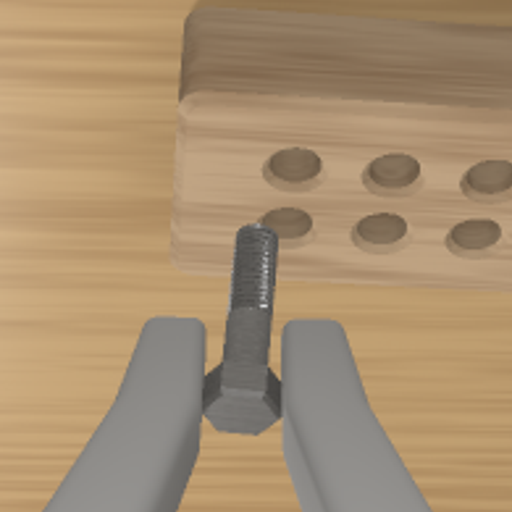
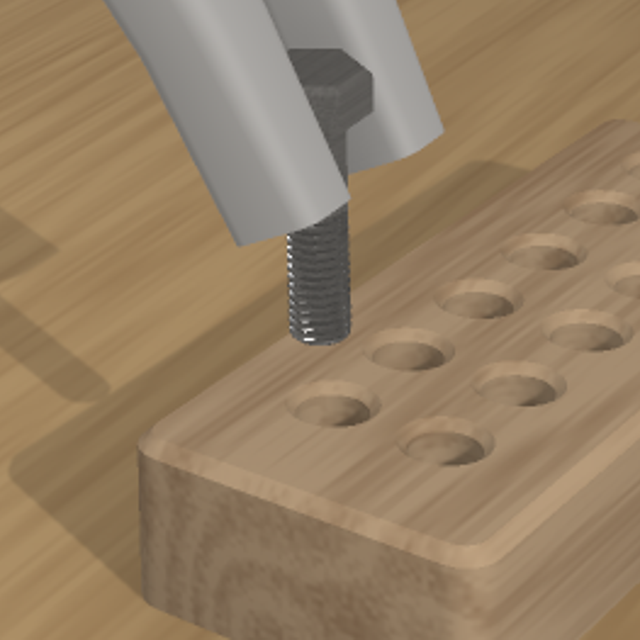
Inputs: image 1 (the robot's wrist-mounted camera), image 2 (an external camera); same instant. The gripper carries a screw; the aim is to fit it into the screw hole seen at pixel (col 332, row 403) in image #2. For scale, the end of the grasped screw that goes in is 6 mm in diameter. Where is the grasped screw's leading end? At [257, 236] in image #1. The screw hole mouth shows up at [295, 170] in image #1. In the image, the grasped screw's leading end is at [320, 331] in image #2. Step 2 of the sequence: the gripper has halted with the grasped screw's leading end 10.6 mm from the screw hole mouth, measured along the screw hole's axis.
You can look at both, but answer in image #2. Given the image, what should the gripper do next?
Tilt the screw's back end 3 degrees away from the camera, pivoting on its tip. Move the screw 1.2 mm right and 5.3 mm away from the camera. Then guide it straight in.
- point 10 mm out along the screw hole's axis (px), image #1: [296, 226]
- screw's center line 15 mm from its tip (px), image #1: [248, 328]
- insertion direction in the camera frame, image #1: [0.00, -0.68, 0.73]
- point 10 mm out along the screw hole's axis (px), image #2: [333, 312]
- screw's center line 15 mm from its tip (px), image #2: [316, 191]
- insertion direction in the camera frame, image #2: [0.04, 0.93, 0.36]
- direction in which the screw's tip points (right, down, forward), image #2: [0.07, 0.91, 0.41]
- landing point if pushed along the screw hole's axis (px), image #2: [320, 429]
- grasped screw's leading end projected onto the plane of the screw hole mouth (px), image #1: [258, 177]
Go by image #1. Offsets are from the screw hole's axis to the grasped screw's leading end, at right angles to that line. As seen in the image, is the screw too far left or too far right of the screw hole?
Too far left
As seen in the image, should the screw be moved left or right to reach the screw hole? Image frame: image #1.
Right
